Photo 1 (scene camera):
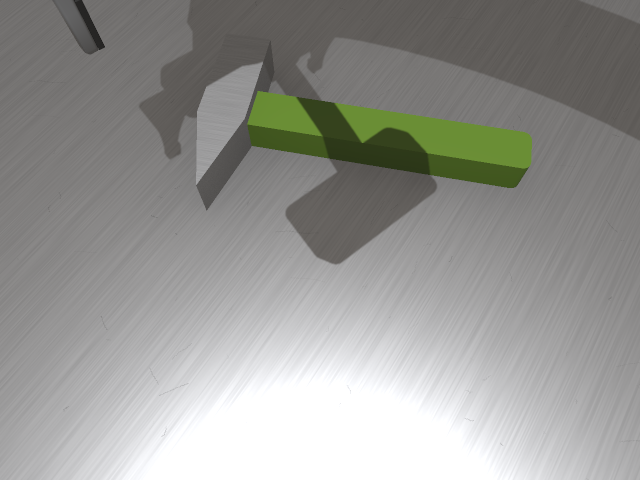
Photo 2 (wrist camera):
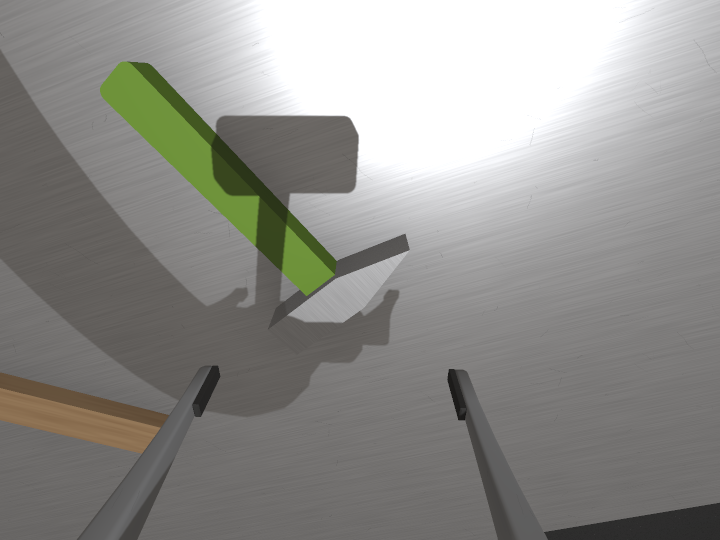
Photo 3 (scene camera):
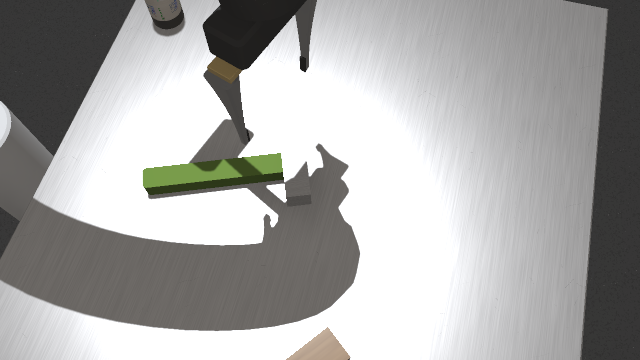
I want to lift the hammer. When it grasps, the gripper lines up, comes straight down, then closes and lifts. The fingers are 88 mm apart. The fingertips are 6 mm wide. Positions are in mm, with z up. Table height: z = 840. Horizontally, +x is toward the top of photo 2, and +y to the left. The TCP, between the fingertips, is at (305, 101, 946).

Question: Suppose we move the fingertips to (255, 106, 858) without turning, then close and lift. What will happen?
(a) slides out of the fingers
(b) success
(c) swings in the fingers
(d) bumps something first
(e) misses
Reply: a

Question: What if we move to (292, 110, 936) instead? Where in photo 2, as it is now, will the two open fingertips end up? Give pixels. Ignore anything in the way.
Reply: (211, 380) and (418, 383)

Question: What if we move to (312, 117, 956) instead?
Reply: (160, 376) and (409, 380)

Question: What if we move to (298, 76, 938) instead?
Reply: (287, 372) and (501, 375)

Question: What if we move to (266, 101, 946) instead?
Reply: (234, 441) and (438, 444)
